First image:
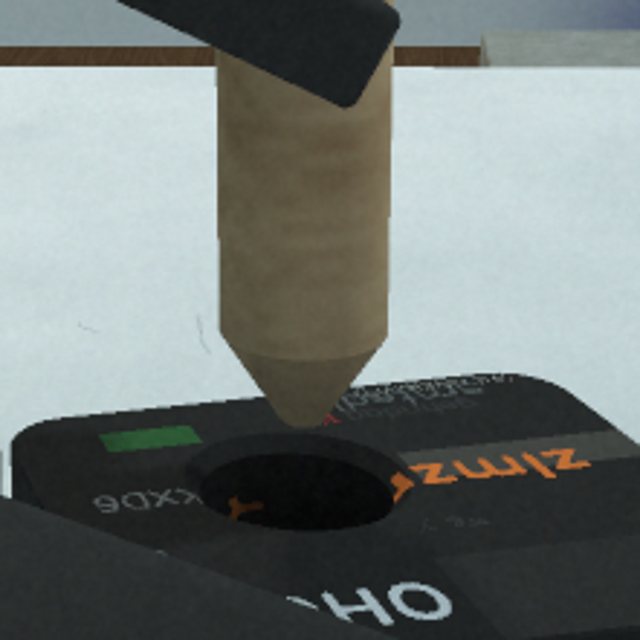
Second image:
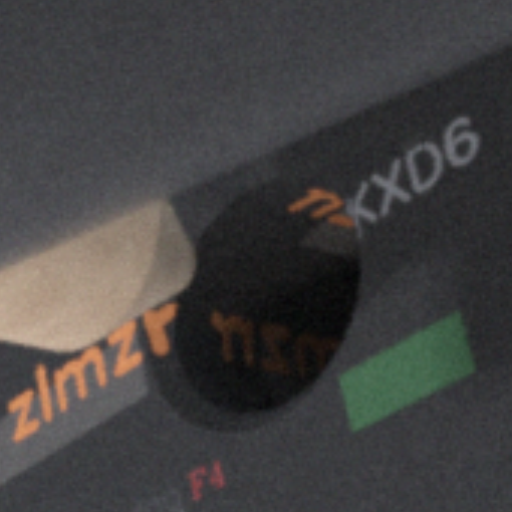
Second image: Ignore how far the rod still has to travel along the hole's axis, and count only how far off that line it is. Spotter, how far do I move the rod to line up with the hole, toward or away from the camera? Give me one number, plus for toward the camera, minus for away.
+0.8 mm
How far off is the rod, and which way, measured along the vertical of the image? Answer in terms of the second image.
0.7 mm toward the top
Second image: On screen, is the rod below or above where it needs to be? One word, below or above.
above
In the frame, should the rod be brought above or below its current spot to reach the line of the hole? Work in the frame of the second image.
Below
